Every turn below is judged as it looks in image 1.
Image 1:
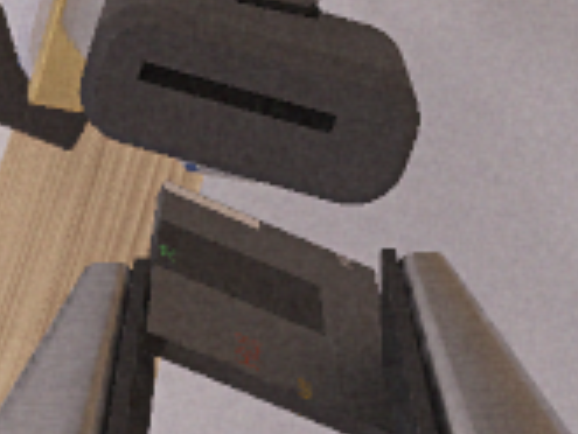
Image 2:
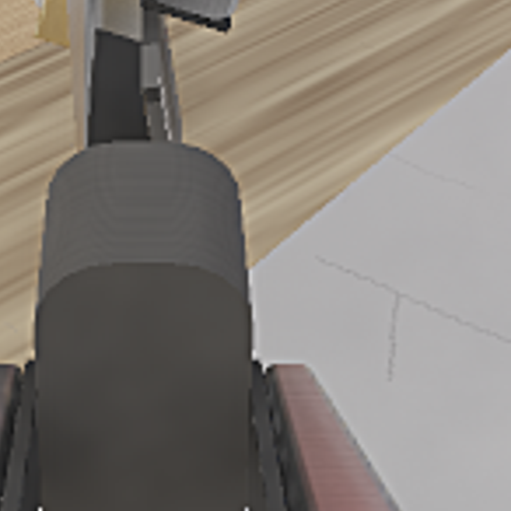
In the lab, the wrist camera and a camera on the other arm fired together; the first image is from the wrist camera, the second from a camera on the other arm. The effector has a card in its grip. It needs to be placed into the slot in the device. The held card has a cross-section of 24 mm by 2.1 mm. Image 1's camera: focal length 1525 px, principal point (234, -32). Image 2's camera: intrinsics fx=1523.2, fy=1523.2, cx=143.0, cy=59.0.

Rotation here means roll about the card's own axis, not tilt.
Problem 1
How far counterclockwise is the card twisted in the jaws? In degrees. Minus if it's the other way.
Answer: -26.8
